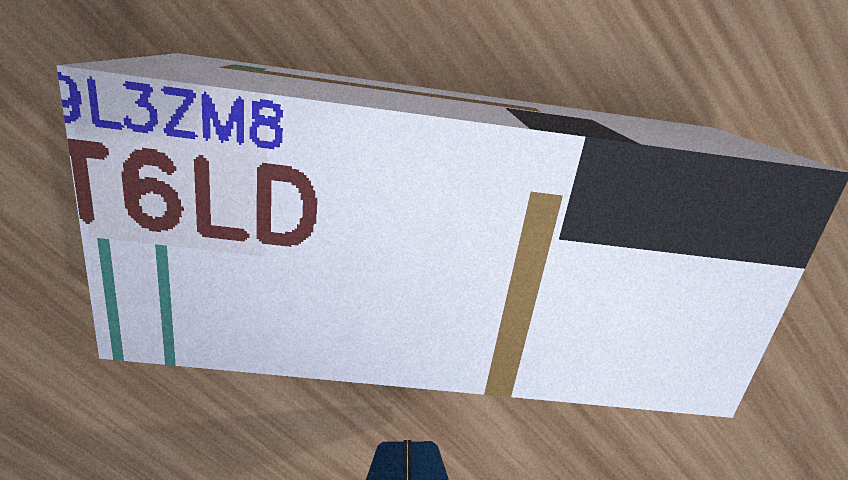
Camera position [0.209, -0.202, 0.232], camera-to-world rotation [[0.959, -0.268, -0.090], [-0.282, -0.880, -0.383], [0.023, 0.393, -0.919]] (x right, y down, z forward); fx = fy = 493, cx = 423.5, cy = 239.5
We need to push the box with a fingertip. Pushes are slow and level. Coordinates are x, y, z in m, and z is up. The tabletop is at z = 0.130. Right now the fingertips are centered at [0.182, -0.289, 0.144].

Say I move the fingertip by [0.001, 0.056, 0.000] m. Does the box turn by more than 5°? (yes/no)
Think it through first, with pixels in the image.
The push goes from [407, 448] to [325, 238].
In the image, it goes mostly up.
The center of mass is at [444, 228]. Projected to the push's height, it's at [443, 221].
The push's line passes left of the center of mass.
Pushing up, left of the center of mass, turns it clockwise.
Answer: yes
